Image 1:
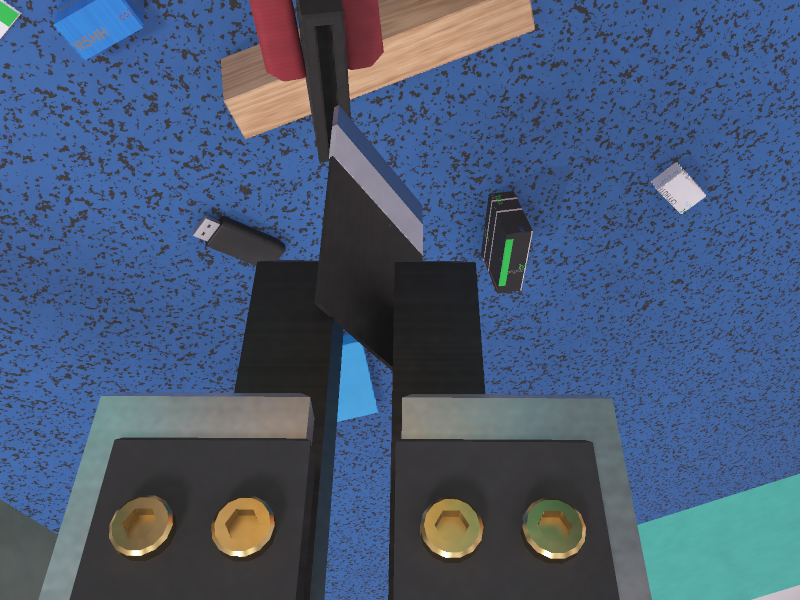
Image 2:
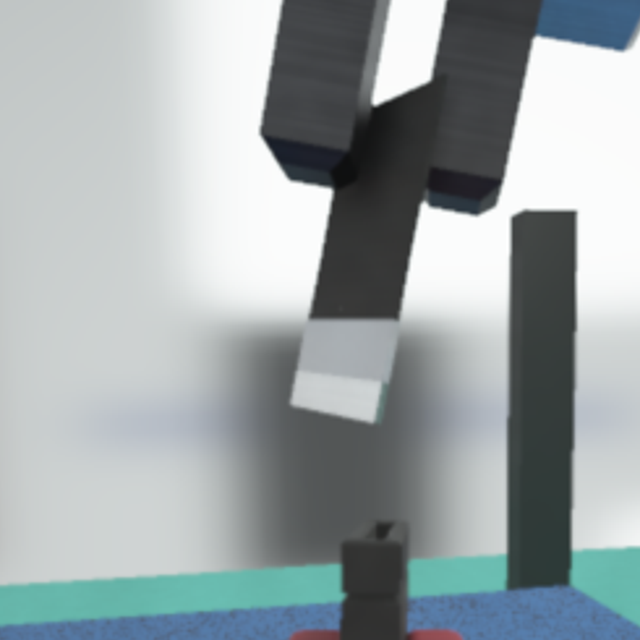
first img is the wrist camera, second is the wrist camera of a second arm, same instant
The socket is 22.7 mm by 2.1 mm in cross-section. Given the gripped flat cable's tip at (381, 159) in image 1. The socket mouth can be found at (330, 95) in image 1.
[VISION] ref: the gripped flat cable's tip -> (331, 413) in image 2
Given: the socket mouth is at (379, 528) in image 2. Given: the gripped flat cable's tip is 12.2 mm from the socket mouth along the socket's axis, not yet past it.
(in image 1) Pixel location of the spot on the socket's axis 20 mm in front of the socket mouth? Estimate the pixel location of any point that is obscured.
(349, 191)

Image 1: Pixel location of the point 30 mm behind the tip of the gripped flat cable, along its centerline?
(374, 332)

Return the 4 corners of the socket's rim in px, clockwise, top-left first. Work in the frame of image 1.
(316, 27), (332, 25), (342, 153), (329, 154)

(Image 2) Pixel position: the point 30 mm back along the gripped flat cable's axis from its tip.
(385, 127)

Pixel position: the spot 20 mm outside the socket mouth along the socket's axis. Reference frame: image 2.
(381, 337)

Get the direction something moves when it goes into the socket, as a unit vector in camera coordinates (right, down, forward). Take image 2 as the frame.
[-0.01, 1.00, 0.08]

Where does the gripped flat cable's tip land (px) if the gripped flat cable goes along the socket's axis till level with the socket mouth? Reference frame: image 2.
(330, 526)

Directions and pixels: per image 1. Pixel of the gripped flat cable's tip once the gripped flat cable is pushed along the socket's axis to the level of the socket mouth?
(368, 104)

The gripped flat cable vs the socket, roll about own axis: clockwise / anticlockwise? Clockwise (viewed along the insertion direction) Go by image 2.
anticlockwise

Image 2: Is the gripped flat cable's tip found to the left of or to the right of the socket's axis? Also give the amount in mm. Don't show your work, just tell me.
left, 5.3 mm

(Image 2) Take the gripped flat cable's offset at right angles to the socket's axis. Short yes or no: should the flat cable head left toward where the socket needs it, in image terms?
No

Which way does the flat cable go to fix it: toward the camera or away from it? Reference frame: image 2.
Toward the camera, 2.9 mm.

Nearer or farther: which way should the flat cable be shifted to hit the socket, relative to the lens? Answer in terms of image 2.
Nearer

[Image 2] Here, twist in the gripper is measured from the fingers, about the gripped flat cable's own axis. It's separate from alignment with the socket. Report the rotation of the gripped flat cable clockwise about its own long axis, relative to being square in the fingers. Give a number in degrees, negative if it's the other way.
-32

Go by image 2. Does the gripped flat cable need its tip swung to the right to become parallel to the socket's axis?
yes

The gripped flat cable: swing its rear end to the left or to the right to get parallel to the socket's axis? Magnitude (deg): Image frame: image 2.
left, 11 degrees

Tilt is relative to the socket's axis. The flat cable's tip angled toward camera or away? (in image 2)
away

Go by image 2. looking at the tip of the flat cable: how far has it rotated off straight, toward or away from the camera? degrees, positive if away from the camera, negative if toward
+3°
